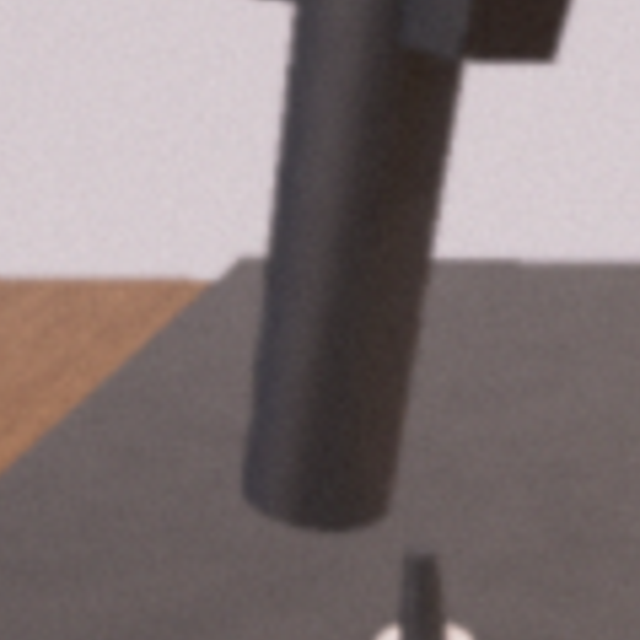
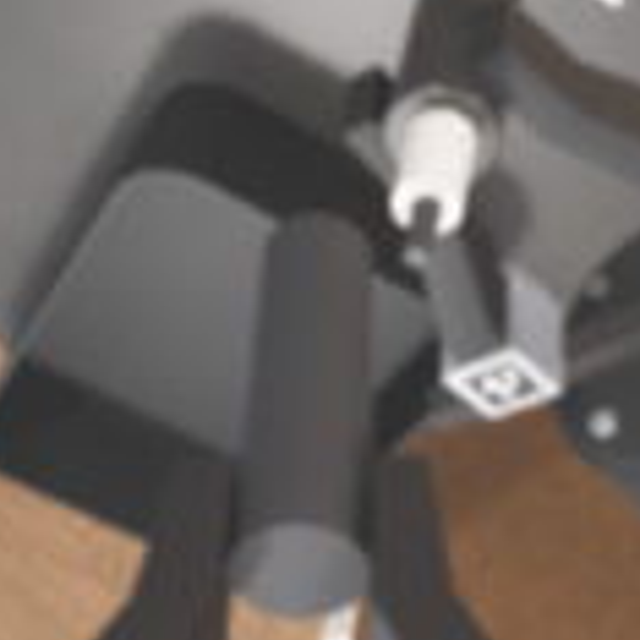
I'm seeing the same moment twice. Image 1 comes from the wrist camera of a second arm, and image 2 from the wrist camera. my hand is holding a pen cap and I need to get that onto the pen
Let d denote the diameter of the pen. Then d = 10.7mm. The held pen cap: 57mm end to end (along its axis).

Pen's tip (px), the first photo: (420, 549)
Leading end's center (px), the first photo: (316, 497)
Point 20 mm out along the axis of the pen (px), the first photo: (413, 348)
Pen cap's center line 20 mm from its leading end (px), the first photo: (342, 308)
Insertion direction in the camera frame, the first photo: [0.00, 0.89, 0.46]
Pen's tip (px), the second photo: (416, 257)
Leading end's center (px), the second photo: (316, 257)
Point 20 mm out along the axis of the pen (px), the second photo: (394, 362)
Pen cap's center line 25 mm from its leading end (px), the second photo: (310, 376)
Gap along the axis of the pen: 1.8 mm
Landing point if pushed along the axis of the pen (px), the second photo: (319, 248)
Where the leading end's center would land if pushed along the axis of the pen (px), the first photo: (317, 513)
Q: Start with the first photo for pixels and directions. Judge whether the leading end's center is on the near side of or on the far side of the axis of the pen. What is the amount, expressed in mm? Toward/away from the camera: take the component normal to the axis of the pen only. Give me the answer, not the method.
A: 9.5 mm to the far side
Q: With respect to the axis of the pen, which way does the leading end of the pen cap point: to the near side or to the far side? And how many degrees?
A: 2 degrees to the far side
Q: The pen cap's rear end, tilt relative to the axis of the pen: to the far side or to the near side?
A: Near side
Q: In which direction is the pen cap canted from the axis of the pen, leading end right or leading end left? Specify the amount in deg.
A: 11 degrees left
